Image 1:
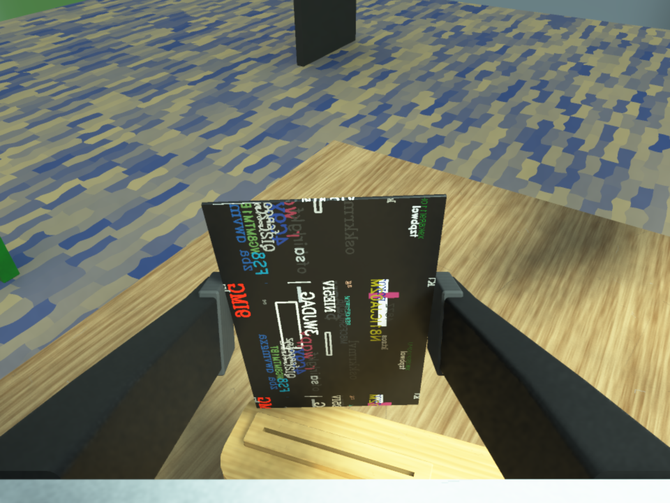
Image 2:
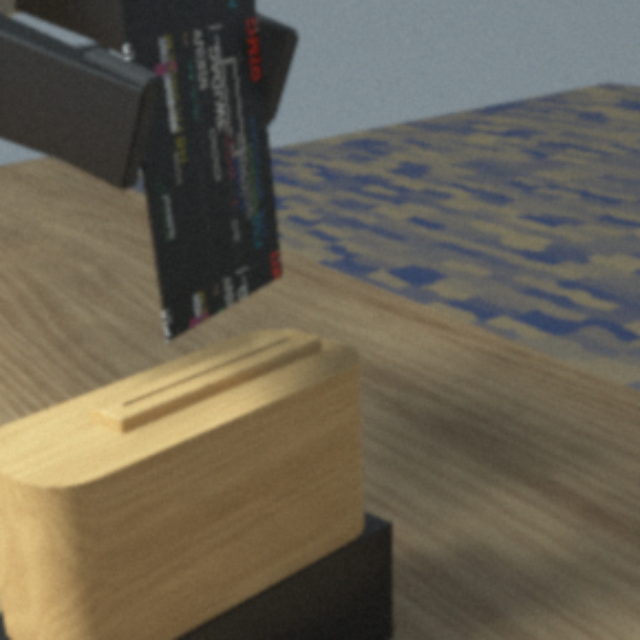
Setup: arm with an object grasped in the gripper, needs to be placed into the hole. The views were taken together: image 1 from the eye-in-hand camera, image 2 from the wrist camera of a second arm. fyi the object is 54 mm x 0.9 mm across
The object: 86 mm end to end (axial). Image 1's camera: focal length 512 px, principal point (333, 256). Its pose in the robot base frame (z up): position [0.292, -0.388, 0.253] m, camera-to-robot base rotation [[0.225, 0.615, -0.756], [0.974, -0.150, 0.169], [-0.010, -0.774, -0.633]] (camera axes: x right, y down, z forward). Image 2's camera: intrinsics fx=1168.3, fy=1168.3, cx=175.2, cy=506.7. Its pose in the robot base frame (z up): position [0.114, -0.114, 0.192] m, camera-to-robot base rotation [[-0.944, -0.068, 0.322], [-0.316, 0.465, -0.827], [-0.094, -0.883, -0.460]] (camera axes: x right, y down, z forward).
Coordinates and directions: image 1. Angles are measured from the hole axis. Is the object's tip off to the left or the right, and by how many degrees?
The right, 1.8°

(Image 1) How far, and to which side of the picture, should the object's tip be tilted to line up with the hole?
1.8° to the left

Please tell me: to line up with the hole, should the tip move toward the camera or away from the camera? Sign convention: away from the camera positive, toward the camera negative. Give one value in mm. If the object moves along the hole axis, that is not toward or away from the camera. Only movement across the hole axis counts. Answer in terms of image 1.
-7

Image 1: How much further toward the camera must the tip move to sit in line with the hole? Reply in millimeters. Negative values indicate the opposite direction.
7

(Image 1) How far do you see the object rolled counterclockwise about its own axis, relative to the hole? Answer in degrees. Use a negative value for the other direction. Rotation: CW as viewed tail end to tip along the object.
18.3

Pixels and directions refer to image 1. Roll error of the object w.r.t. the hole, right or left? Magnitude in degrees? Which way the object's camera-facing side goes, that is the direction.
18.3 degrees right

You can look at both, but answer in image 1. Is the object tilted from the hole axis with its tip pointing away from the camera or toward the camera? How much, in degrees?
3.9 degrees away

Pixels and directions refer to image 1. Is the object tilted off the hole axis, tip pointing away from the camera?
Yes

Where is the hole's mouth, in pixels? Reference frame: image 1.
(335, 451)

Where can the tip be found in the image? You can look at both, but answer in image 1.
(337, 405)

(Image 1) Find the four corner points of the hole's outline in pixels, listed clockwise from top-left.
(266, 427), (412, 471), (411, 476), (264, 431)

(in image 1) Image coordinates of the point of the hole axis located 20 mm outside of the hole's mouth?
(335, 417)

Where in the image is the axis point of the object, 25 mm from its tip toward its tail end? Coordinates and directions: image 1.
(334, 361)

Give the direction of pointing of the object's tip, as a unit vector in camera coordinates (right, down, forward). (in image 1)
[0.04, 0.73, 0.68]

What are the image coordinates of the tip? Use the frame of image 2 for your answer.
(228, 306)

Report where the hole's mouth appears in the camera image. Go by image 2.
(211, 369)

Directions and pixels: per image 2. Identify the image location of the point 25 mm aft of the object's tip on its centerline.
(215, 198)

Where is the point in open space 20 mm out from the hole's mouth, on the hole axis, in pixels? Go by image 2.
(204, 290)

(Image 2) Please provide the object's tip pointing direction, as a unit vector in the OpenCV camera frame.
[0.14, 0.91, 0.40]

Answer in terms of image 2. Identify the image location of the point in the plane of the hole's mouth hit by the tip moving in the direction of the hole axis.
(233, 373)

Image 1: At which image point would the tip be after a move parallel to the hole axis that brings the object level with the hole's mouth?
(337, 433)
